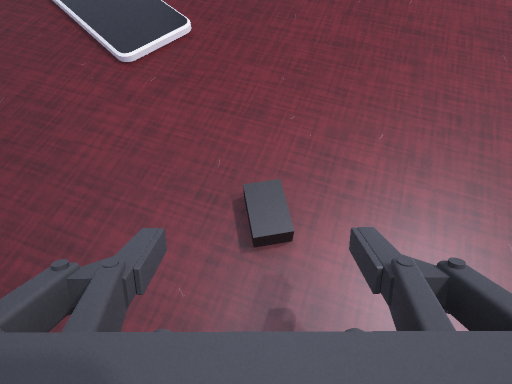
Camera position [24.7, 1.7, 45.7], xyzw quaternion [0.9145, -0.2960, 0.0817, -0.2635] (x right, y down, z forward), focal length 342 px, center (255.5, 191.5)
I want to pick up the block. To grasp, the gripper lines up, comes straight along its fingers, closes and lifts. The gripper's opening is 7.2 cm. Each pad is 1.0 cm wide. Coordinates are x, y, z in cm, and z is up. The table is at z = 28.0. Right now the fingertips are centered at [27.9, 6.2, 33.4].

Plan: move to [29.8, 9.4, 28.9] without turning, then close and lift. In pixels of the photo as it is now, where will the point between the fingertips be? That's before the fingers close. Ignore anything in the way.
[251, 210]

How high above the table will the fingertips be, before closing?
0.9 cm

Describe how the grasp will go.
It's held firmly, and lifts cleanly.

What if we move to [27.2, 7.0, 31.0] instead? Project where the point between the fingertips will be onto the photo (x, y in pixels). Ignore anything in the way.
[234, 254]

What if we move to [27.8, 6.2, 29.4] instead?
[255, 274]

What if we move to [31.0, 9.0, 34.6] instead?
[275, 137]

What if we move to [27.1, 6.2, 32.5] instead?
[241, 259]

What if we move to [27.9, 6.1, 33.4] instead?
[258, 240]

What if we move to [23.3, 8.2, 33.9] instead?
[121, 259]

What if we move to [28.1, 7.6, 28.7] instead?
[244, 252]
